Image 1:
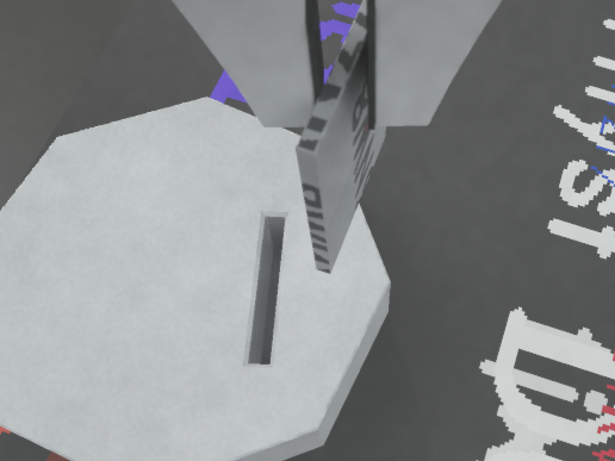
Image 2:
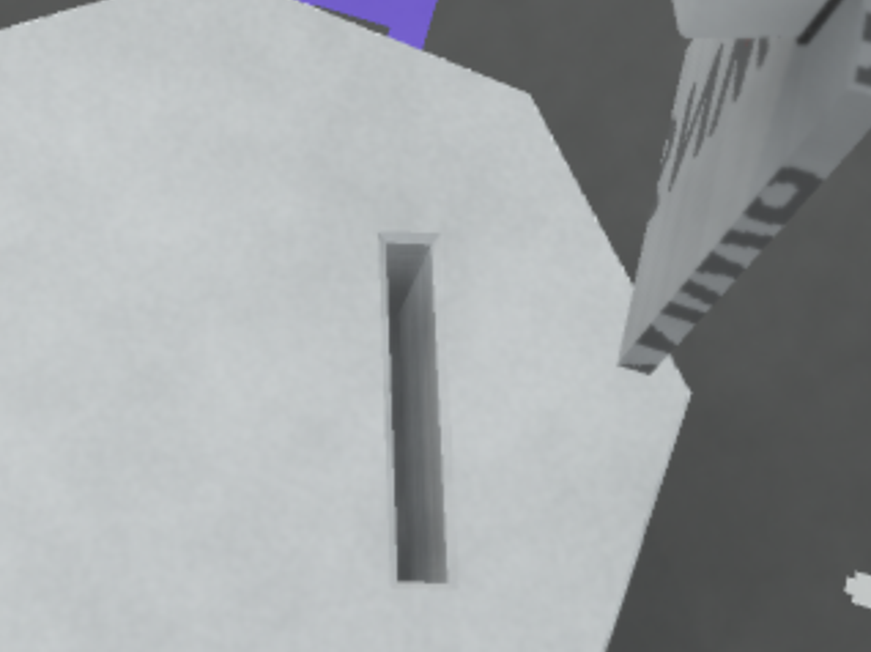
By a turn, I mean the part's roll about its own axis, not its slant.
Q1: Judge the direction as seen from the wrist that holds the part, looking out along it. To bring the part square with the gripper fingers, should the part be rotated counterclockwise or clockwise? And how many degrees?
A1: counterclockwise, 21°
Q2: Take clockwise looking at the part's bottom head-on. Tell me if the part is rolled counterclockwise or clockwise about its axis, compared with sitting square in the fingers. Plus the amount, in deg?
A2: counterclockwise, 21°
